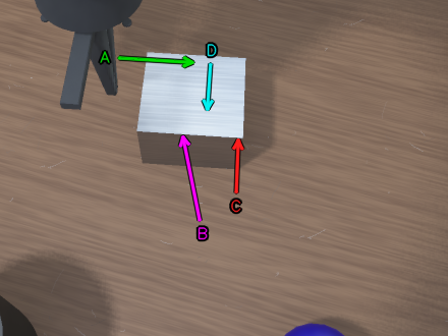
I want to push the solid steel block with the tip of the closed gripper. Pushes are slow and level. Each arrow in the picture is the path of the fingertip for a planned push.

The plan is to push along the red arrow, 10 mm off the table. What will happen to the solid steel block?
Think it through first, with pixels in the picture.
The push goes from (236, 192) to (238, 140).
In the picture, it goes mostly up.
The center of mass is at (193, 111). Projected to the push's height, it's at (193, 121).
The push's line passes right of the center of mass.
Pushing up, right of the center of mass, turns it counterclockwise.
Answer: It slides, and turns counterclockwise by about 25° (seen from above).
